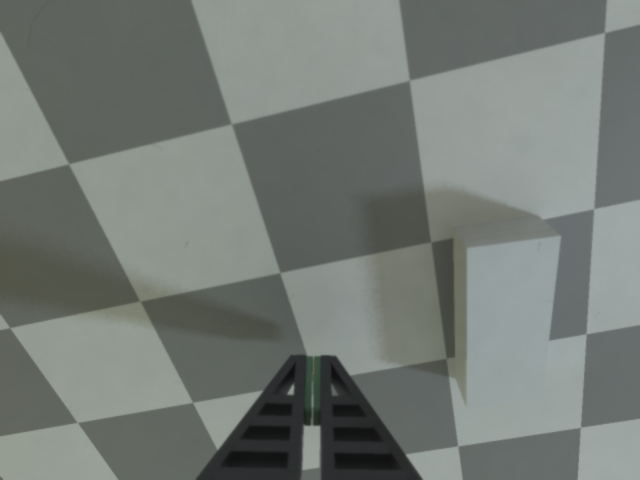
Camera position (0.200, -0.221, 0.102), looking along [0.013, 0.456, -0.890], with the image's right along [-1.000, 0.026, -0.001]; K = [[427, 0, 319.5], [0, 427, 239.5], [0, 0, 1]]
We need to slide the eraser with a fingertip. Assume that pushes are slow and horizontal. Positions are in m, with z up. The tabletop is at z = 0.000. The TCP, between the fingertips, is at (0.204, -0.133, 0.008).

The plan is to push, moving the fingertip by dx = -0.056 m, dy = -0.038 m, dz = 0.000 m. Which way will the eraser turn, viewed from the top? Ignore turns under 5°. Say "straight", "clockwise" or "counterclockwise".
clockwise

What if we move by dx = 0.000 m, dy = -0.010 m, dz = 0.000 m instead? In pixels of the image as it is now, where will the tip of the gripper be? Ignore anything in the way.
(312, 336)

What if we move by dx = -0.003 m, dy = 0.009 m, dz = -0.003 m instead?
(323, 378)
